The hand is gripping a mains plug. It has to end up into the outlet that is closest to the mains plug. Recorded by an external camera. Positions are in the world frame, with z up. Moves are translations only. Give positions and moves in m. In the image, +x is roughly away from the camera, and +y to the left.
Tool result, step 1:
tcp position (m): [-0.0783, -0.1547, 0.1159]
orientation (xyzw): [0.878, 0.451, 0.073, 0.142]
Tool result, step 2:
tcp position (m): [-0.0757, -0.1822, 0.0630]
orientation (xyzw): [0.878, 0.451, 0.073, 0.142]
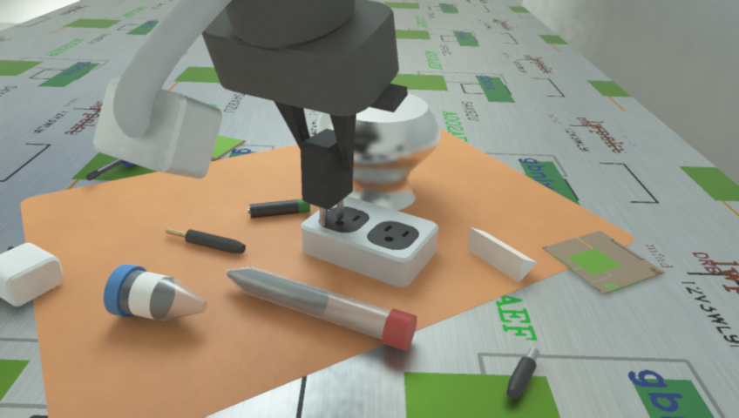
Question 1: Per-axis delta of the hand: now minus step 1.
[0.0026, -0.0275, -0.0529]
